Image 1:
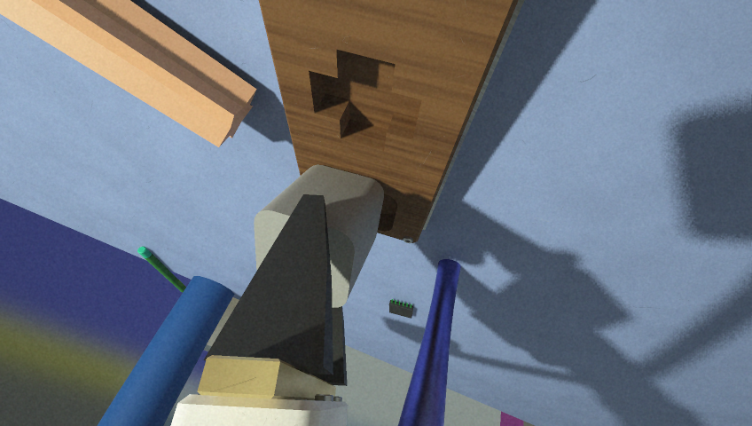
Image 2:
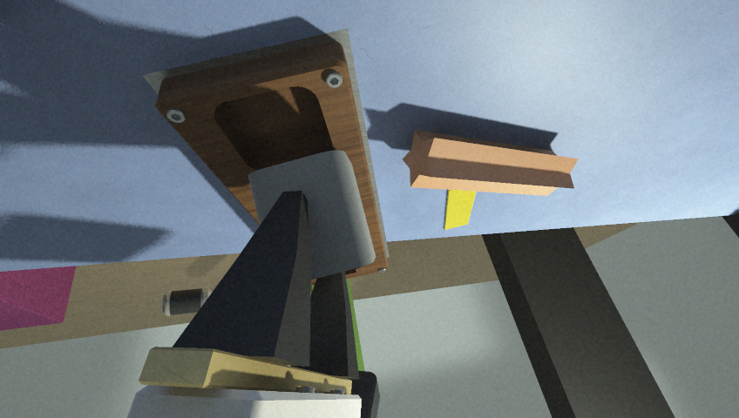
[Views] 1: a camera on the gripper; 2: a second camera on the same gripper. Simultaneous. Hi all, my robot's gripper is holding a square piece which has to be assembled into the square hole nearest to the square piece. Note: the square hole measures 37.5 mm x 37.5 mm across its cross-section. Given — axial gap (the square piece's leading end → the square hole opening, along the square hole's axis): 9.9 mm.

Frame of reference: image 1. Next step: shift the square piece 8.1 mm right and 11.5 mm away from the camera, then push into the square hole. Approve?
No. Swing the square piece's rear end 7° right and 27° away from the camera, pivoting on its leading end. Roll it 2° clockwise, as seen from its rear end. Then make that move, and push it straight in.
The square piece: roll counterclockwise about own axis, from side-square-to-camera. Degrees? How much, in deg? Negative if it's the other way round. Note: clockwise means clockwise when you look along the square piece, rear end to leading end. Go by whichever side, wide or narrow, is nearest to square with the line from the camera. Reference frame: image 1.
+24
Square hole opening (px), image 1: (359,207)
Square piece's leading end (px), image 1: (341,207)
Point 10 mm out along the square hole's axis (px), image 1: (353,223)
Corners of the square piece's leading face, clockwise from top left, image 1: (306,161), (386,182), (373,249), (303,228)
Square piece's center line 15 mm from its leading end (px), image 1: (329,223)
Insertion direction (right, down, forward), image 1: [0.28, -0.83, 0.48]
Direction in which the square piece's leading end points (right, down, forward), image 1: [0.25, -0.50, 0.83]
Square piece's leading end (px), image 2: (305,170)
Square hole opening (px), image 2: (279,134)
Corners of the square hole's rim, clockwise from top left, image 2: (204,106), (312,82), (336,155), (253,174)
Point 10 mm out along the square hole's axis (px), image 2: (279,152)
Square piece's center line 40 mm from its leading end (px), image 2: (328,266)
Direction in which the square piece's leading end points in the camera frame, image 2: [-0.25, -0.97, 0.06]
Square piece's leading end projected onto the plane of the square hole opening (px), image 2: (303,152)
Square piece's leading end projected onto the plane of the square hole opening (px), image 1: (348,190)
